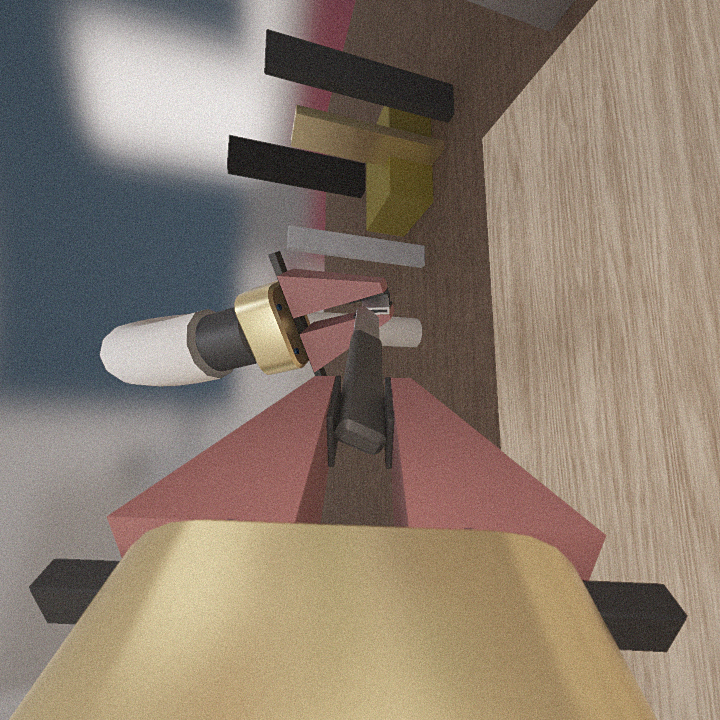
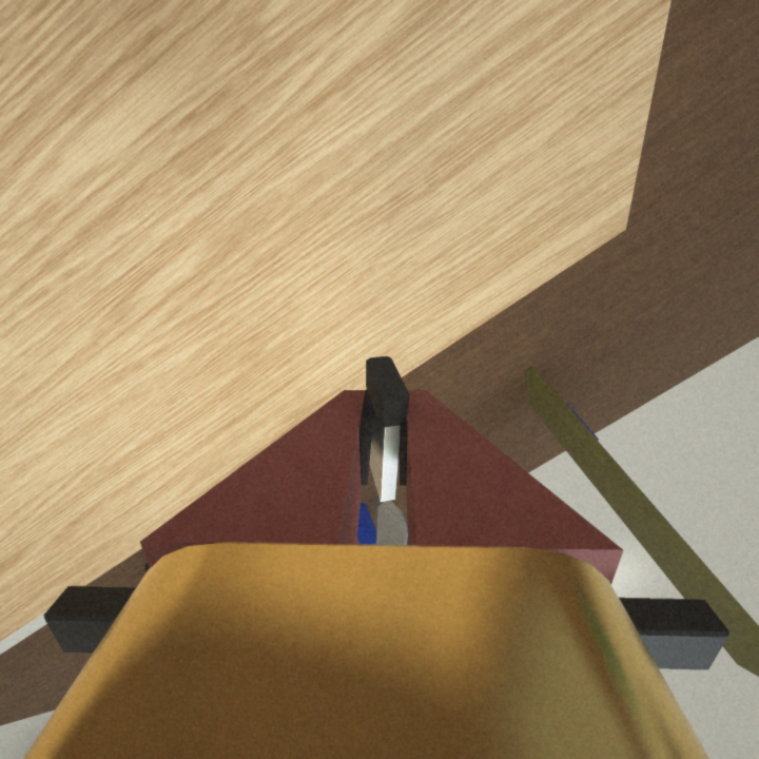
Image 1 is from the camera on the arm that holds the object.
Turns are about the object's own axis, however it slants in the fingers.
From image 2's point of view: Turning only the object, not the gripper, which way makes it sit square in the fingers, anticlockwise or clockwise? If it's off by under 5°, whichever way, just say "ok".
clockwise
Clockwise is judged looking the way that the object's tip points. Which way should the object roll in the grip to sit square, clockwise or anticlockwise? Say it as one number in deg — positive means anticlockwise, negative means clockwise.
26
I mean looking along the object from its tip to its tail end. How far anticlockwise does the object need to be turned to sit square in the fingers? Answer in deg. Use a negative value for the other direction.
-26
